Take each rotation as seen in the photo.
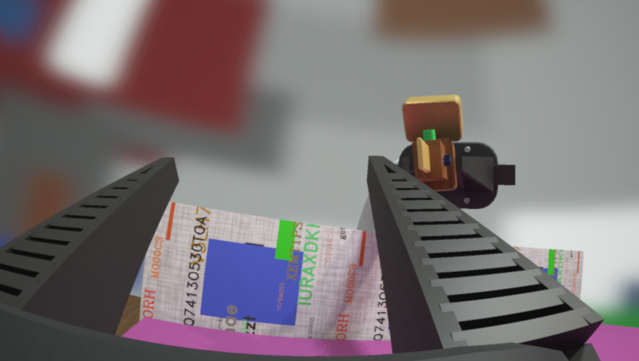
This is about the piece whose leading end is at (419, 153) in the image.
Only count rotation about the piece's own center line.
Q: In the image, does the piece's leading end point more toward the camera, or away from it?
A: toward
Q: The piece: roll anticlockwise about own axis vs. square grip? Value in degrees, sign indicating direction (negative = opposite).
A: 5
